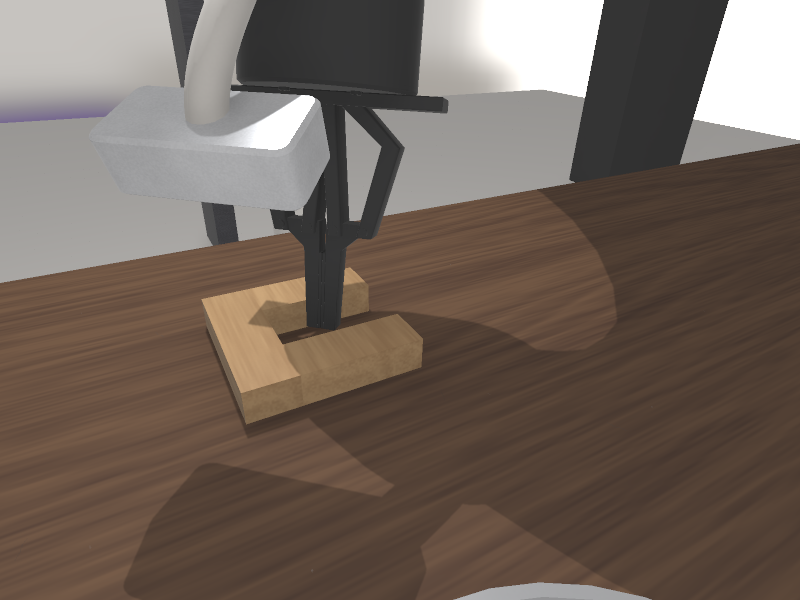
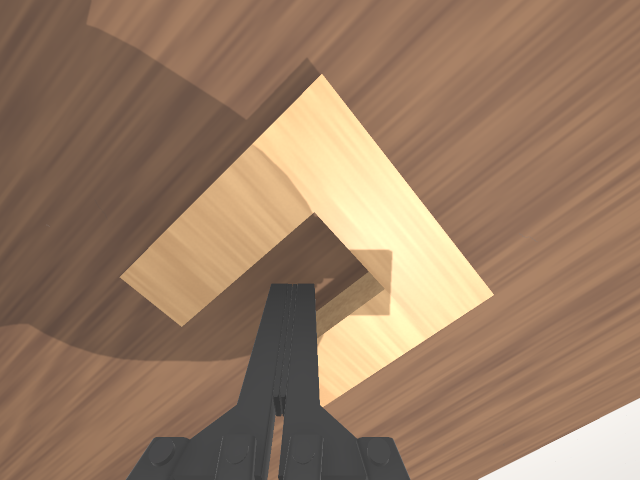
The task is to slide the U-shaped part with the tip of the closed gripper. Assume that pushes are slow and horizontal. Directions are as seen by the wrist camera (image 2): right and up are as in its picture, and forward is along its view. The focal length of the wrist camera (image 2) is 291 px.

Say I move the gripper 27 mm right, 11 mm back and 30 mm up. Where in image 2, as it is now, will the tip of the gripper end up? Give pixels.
(369, 210)

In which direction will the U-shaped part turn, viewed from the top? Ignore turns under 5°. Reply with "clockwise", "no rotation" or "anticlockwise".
no rotation

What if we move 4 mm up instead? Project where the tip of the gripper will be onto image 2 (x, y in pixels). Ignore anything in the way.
(292, 283)

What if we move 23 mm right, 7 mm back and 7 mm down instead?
(356, 318)
